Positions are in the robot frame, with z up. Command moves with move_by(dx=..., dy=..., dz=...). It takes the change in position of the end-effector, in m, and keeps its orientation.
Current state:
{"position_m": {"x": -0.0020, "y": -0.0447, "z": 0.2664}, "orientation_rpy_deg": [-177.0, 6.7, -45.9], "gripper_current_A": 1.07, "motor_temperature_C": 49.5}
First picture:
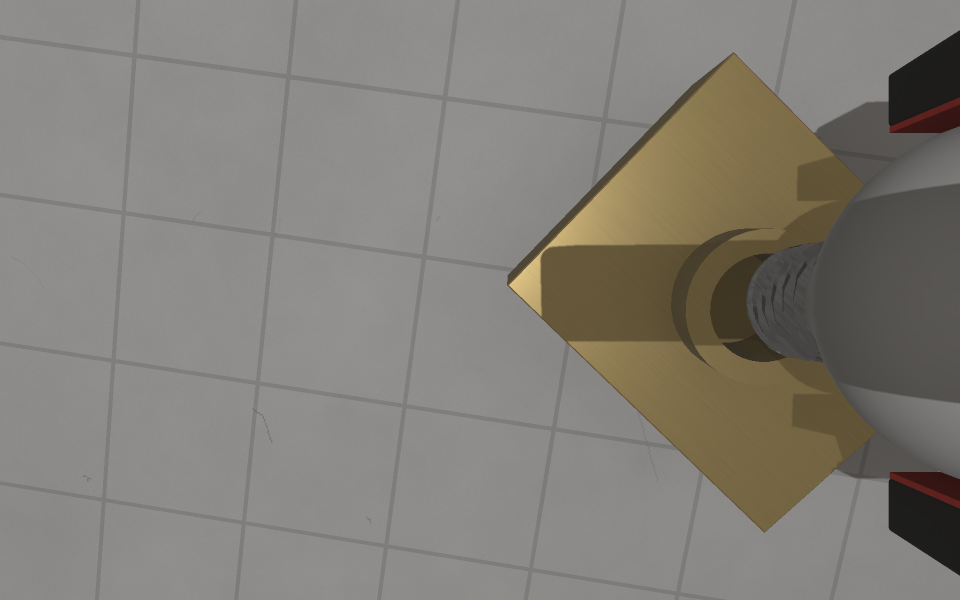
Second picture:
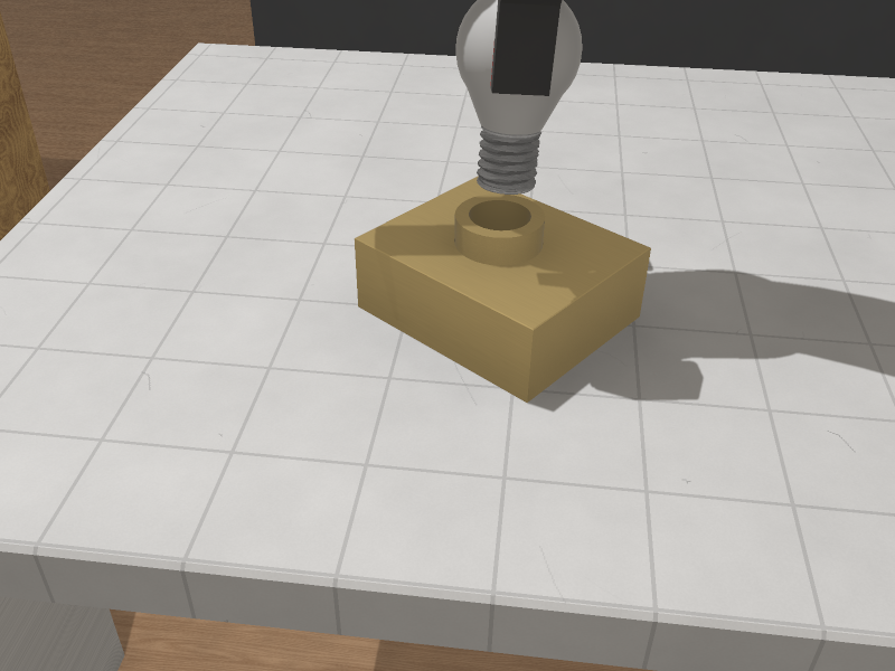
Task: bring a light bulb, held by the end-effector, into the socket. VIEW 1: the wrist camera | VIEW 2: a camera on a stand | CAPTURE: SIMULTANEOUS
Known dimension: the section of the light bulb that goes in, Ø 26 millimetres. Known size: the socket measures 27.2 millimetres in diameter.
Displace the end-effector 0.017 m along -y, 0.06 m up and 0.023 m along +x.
move_by(dx=0.0230, dy=-0.0170, dz=0.0600)
